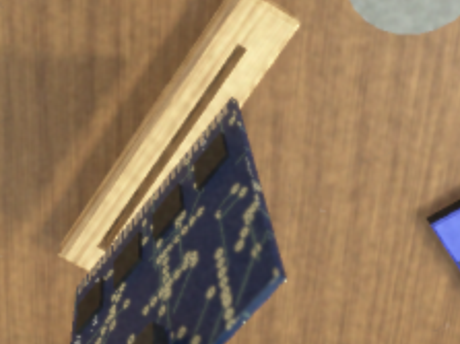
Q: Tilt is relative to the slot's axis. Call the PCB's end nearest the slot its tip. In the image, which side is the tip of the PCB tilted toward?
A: Left

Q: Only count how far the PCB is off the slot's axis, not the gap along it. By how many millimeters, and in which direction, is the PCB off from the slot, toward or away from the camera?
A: 6.2 mm away from the camera

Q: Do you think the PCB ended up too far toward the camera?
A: No

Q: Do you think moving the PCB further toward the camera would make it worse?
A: No

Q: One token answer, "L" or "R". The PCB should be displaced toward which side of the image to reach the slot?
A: R

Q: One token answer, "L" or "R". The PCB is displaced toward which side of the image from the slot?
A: L

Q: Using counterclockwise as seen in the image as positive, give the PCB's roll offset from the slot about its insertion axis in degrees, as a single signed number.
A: -3

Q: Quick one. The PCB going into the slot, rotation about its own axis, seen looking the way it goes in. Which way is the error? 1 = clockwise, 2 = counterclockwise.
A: 1

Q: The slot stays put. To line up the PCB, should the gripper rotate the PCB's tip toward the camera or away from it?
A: Rotate the tip 3° away from the camera.

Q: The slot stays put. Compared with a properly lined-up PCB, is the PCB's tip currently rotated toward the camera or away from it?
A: The tip is rotated 3° toward the camera.

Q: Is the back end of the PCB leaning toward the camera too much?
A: No
